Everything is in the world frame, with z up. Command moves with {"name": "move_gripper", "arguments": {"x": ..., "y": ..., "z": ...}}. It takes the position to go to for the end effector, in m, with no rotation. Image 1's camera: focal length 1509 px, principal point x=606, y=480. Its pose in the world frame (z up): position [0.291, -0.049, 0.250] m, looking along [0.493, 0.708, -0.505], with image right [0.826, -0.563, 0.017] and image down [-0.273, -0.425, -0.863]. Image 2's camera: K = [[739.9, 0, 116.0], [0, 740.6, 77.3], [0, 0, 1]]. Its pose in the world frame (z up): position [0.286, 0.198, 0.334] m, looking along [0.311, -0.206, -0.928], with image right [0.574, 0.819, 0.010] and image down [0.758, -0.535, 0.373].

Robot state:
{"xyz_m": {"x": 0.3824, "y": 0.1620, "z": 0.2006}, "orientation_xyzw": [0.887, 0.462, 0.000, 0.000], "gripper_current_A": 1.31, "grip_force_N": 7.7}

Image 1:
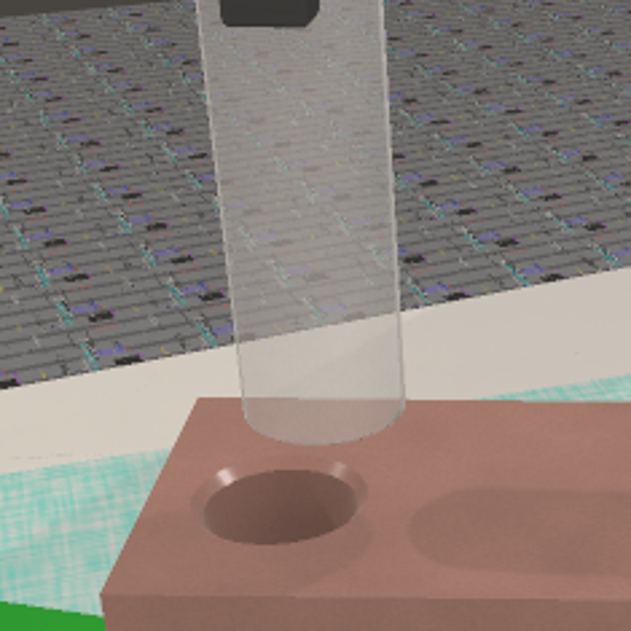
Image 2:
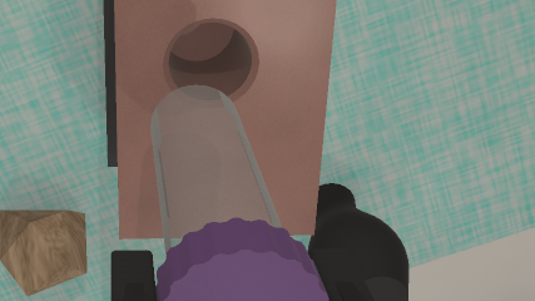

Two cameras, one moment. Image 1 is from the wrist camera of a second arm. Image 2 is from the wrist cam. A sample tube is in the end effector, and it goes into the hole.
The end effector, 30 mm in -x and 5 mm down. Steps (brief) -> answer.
Now at {"x": 0.3824, "y": 0.1620, "z": 0.2006}
Move by {"x": -0.0300, "y": 0.0000, "z": -0.0050}
x: 0.3824 - 0.0300 = 0.3524
y: 0.1620 + 0.0000 = 0.1620
z: 0.2006 - 0.0050 = 0.1956
Answer: {"name": "move_gripper", "arguments": {"x": 0.3524, "y": 0.1620, "z": 0.1956}}
